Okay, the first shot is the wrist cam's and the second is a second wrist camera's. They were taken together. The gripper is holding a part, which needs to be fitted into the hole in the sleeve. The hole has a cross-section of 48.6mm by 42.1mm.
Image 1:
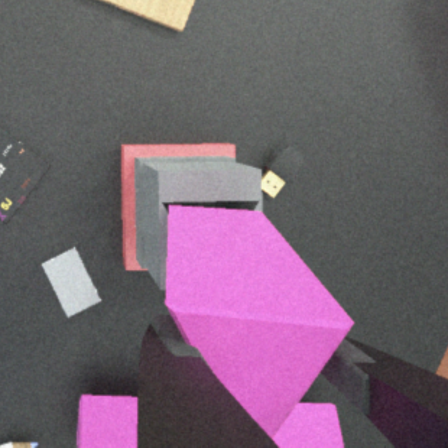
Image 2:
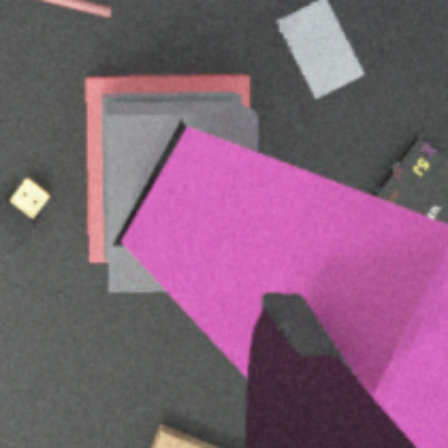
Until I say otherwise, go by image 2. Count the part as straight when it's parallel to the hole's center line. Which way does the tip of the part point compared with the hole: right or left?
Left
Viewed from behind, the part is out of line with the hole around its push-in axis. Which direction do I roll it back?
Counterclockwise
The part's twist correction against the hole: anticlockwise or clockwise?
The twist correction is anticlockwise.
